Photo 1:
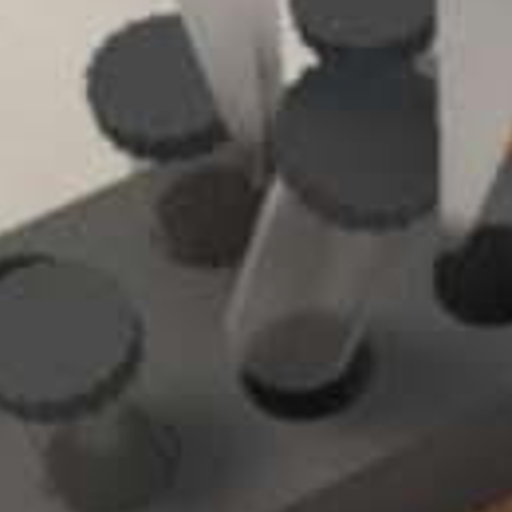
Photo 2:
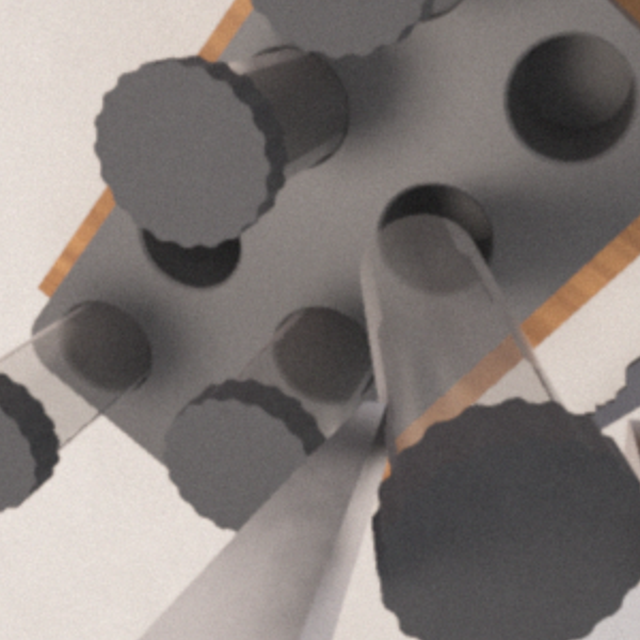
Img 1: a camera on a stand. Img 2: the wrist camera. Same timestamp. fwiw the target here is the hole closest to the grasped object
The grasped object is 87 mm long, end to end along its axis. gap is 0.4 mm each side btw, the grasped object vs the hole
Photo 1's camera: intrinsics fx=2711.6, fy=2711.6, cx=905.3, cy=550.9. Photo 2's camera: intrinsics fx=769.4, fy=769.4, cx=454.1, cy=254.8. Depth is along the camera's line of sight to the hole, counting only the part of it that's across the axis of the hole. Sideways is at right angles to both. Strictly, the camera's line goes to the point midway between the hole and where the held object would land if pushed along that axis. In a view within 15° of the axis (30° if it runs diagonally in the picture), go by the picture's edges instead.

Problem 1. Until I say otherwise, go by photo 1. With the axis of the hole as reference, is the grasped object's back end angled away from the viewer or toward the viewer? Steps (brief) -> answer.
Tip at (290, 333)
50 mm back along its center line: (334, 224)
If it were straight, that would be at (243, 187)
The difference has a component of 48.8 px toward the viewer
At about 4.26 px/mm, that's 48.8 / 4.26 = 11.5 mm
Its back end leans asin(11.5 / 50) = 13° that way, so its tip points away from the viewer
So: toward
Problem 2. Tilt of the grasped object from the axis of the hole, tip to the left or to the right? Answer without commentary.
left
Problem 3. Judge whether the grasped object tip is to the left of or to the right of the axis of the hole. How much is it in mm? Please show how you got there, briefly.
Tip at (290, 333), hole at (306, 364)
Gap along the axis ≈ 14.3 mm
Pushed straight in, it lands at (302, 371)
Its miss has a component of 5.5 px to the left
Scale that way ≈ 4.84 px/mm
Offset = 5.5 / 4.84 = 1.1 mm
So: left, 1.1 mm
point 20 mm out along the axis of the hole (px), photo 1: (289, 311)
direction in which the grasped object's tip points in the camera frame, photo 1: [-0.36, 0.34, 0.87]
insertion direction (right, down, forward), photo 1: [-0.02, 0.48, 0.88]
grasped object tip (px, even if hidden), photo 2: (420, 270)
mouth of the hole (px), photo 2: (435, 241)
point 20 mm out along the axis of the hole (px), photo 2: (414, 272)
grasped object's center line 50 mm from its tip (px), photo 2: (461, 389)
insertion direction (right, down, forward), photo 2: [0.20, -0.35, 0.92]
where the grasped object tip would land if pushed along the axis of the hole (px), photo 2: (434, 247)
